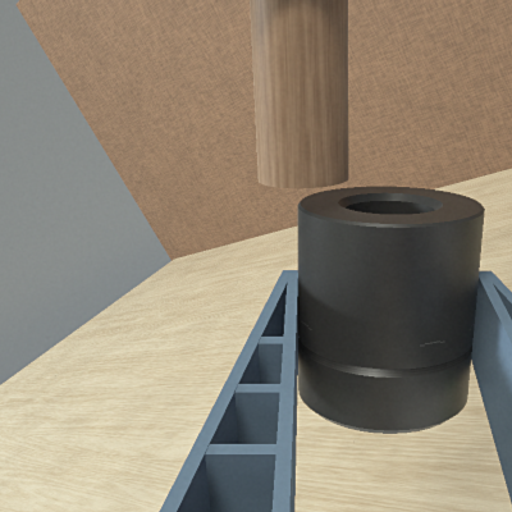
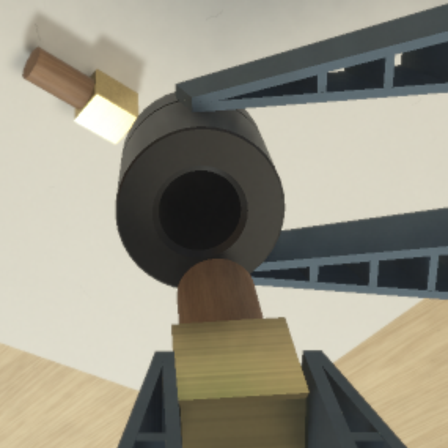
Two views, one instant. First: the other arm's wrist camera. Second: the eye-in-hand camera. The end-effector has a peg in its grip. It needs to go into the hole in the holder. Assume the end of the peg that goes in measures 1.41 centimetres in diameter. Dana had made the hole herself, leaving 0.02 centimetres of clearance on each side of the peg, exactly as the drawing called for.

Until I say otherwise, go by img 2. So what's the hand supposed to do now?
Shift the peg 1 mm left and 14 mm closer to the camera. Then push it straight in.
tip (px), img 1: (303, 179)
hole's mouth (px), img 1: (390, 203)
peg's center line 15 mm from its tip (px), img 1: (300, 77)
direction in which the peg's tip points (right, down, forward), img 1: [0.02, 0.93, 0.37]
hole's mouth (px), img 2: (199, 213)
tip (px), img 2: (216, 295)
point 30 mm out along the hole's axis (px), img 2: (208, 277)
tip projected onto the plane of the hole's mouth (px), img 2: (214, 286)
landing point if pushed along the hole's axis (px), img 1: (303, 206)
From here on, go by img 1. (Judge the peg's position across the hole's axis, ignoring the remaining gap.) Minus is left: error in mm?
-14 mm
